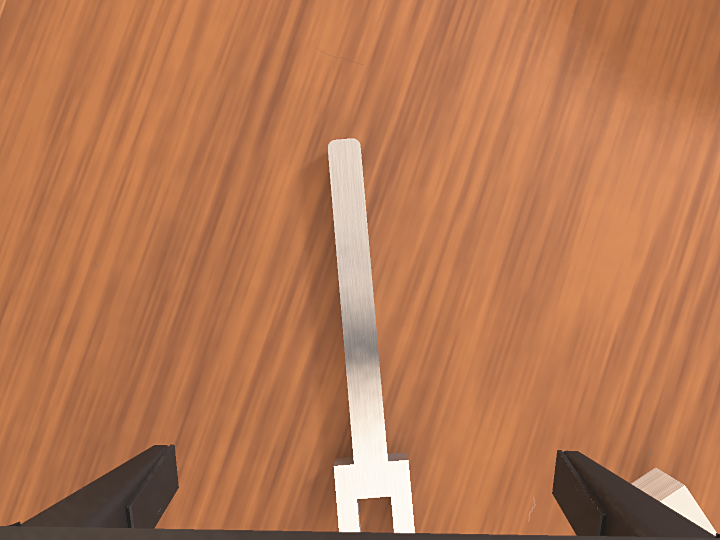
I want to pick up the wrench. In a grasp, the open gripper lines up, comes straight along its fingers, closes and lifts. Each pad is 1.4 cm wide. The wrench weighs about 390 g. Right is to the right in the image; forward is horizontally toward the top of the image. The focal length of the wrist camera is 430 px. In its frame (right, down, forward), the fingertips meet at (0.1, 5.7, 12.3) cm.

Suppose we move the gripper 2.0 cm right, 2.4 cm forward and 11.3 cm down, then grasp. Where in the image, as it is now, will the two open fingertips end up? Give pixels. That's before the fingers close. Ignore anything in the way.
(304, 337) and (501, 339)

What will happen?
It's held firmly, and lifts cleanly.
